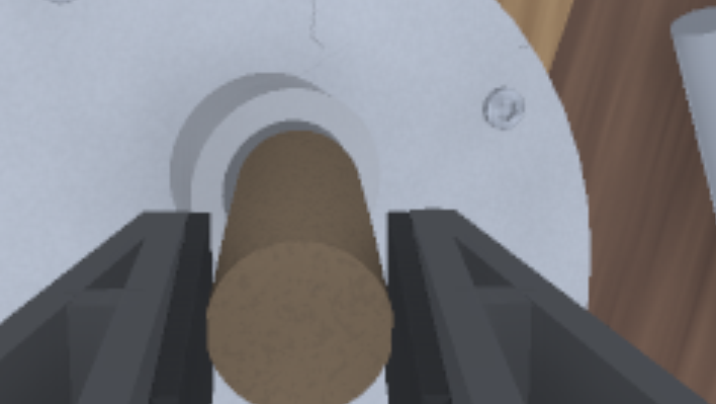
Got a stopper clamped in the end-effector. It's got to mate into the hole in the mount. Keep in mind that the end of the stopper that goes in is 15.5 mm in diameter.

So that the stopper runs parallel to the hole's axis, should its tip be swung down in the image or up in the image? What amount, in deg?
1 degree down
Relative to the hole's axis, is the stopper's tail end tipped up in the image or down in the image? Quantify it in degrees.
1 degree down
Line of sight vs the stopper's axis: 19 degrees
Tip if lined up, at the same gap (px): (299, 196)
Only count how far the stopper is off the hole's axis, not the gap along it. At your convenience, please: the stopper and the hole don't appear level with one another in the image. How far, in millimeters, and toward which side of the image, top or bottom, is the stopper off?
Toward the top, 0.8 mm
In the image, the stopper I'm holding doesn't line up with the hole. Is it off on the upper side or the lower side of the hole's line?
upper
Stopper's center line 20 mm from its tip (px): (299, 255)
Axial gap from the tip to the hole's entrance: 0.0039 m
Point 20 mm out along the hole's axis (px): (355, 242)
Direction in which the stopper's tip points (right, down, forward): [-0.01, -0.23, 0.97]
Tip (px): (298, 189)
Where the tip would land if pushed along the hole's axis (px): (287, 180)
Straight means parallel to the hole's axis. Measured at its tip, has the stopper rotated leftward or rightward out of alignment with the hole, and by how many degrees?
Rightward, 21°
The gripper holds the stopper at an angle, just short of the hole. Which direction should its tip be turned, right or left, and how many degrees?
Left, 21 degrees
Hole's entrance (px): (287, 187)
